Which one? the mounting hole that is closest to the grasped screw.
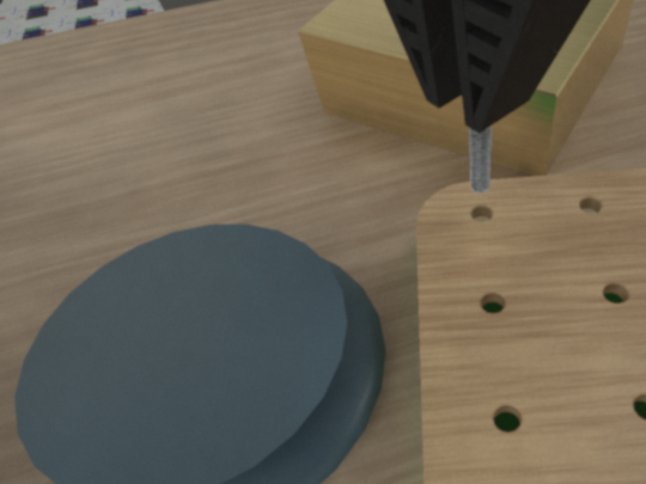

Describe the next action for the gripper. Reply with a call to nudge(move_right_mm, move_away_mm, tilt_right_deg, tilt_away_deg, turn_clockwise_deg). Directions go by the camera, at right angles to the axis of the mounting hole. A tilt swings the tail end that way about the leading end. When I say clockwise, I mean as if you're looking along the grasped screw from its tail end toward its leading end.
nudge(0.5, 1.5, 0, 0, 0)
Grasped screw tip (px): [480, 186]
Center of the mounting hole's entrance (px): [481, 212]
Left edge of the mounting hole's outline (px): [470, 212]
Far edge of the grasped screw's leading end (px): [480, 180]
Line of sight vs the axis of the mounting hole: 47°
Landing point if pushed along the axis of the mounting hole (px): [480, 216]
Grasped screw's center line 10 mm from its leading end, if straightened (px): [480, 151]
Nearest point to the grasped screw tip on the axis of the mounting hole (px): [481, 182]
